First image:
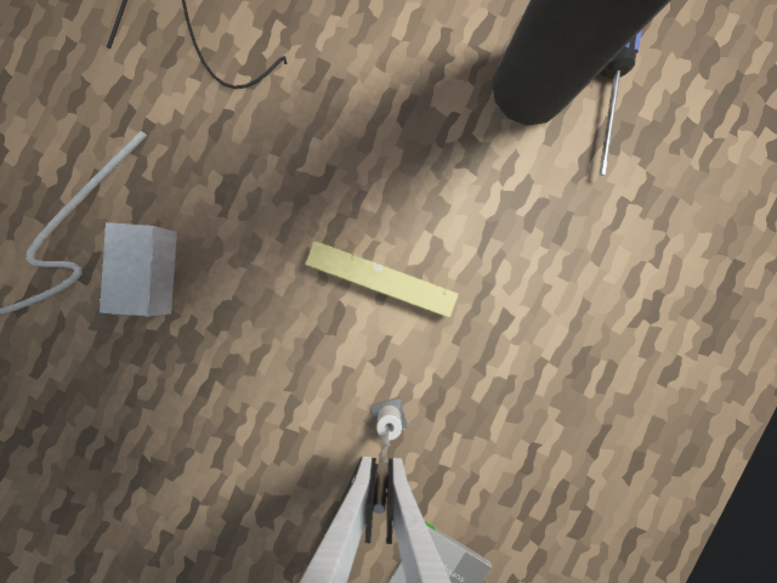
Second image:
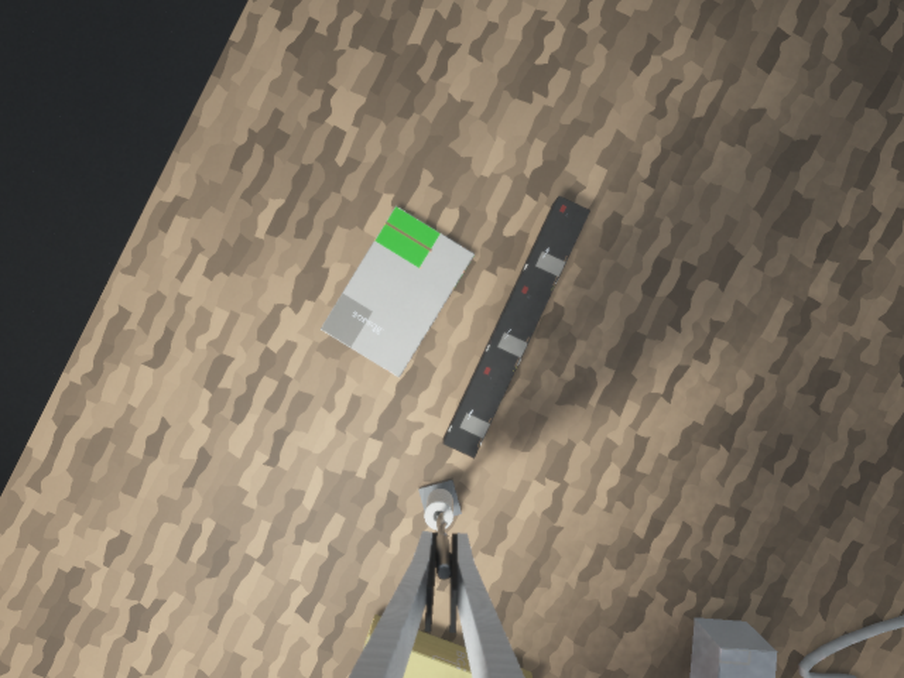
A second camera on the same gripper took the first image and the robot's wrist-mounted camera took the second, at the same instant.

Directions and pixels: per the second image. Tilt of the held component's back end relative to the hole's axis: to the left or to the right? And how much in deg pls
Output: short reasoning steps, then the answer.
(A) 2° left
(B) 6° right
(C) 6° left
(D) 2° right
Leading end at (441, 514)
50 mm back along its center line: (443, 558)
If it were straight, that would be at (437, 573)
The difference has a component of 4.8 px to the right
At about 2.26 px/mm, that's 4.8 / 2.26 = 2.1 mm
Its back end leans asin(2.1 / 50) = 2° that way, so its leading end points to the left
=> D
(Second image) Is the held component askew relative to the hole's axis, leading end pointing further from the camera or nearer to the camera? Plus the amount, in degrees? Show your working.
If it were straight, the held component would be seen about 28° from end-on
It's seen about 20° from end-on
Its back end leans 28 - 20 = 8° nearer to the camera, so its leading end points further from the camera
=> Further, 8°
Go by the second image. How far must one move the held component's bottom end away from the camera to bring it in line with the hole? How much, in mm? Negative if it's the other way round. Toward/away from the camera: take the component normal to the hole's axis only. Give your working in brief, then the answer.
The second image: leading end at (441, 514), hole at (438, 516)
The first image: leading end at (386, 432), hole at (389, 428)
Let g be the gap along the axis, d the offset away from the second image's camera, and s the offset to the right in the second image
s ≈ 1.6 mm
In the second image it looks -0.9 mm out along the axis: 0.47 g + 0.89 d - 0.01 s = -0.9
In the first image it looks 2.6 mm out along the axis: 0.42 g - 0.9 d - 0.06 s = 2.6
Solving: g = 2.0 mm, d = -2.1 mm
=> 2.1
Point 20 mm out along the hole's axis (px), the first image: (389, 443)
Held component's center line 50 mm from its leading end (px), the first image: (380, 490)
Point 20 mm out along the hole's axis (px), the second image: (437, 535)
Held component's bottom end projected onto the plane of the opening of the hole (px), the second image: (441, 513)
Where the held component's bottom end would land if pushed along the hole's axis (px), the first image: (386, 430)
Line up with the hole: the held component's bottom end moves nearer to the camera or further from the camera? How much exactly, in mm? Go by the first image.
Nearer, 2.0 mm
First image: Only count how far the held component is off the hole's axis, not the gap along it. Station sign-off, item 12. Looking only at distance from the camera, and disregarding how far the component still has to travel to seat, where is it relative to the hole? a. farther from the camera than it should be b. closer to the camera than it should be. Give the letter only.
a
